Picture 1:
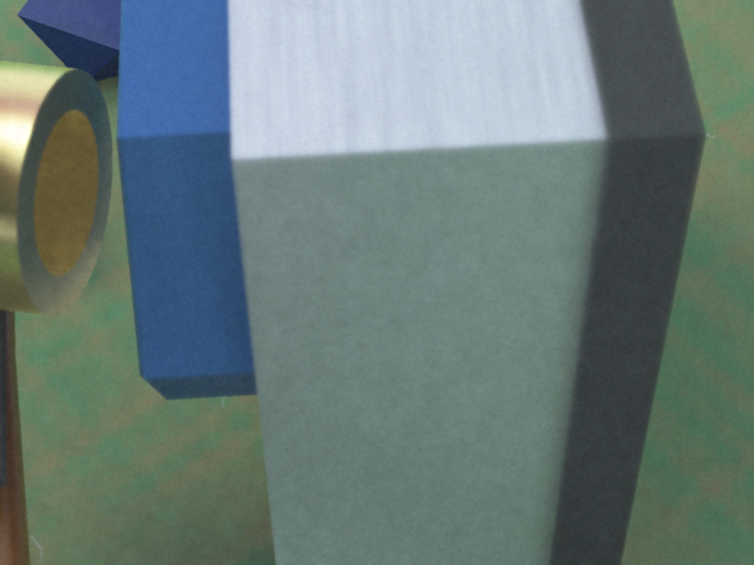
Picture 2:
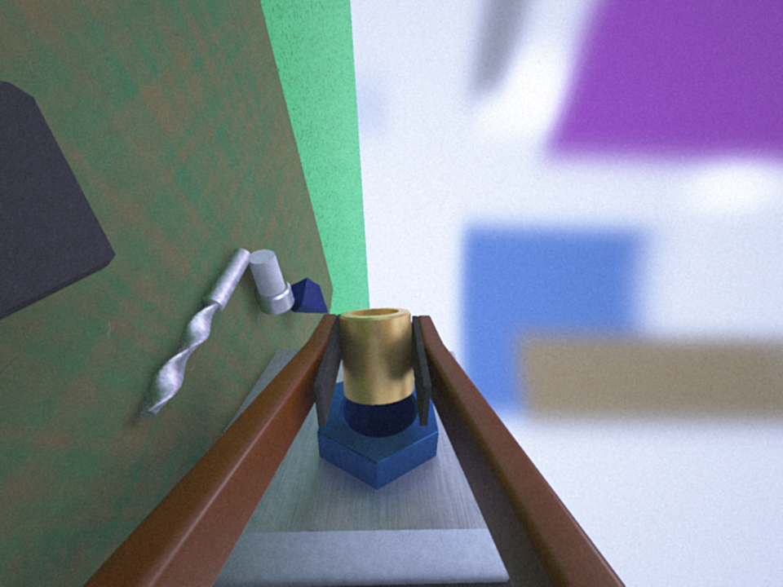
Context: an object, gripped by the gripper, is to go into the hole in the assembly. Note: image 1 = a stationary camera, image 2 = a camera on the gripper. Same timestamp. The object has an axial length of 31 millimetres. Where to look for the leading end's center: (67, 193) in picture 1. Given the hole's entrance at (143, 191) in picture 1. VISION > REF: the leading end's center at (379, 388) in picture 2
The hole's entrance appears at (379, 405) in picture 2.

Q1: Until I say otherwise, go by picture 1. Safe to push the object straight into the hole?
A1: No. Swing the object's back end 10° down in the image and 14° closer to the camera, pivoting on its leading end. Then guide it straight in.
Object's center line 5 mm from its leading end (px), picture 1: (26, 188)
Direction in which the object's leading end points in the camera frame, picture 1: [0.97, 0.12, -0.20]
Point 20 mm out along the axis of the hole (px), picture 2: (379, 364)
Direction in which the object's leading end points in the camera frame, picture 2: [0.05, 0.99, 0.09]
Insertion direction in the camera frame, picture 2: [-0.03, 0.93, 0.37]
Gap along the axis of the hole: 8.6 mm
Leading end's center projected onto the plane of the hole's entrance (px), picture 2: (379, 404)
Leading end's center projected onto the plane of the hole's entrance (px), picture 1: (144, 189)
